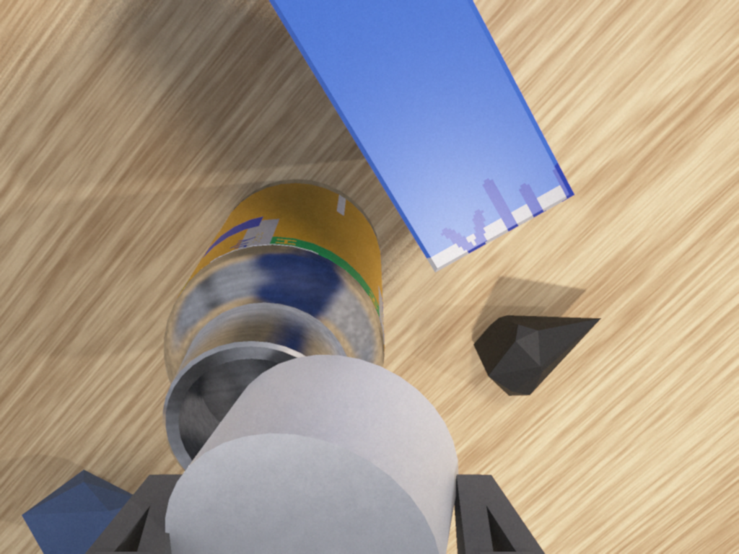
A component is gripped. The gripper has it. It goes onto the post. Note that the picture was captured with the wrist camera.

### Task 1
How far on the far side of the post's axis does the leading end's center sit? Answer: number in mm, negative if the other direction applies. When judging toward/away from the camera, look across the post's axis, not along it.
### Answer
0.6

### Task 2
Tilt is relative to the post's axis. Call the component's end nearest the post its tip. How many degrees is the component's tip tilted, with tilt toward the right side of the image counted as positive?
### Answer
12°

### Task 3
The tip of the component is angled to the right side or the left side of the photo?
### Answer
It is angled to the right side.

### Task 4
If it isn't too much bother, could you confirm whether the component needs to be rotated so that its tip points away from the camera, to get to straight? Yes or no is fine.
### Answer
Yes

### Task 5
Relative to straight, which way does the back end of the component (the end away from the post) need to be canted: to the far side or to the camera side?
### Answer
Camera side

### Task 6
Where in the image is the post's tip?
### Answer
[255, 427]

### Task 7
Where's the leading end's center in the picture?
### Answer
[339, 461]

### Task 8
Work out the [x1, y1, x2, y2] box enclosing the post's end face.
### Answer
[166, 346, 344, 502]

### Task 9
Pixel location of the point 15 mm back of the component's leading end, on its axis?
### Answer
[308, 535]

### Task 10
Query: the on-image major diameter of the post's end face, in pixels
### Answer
180 px

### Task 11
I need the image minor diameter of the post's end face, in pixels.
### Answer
154 px

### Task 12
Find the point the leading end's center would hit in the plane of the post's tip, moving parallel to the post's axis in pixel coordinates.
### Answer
[340, 443]

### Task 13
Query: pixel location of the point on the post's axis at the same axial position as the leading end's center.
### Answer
[250, 444]

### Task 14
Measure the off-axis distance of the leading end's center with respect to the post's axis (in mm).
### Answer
11.9 mm
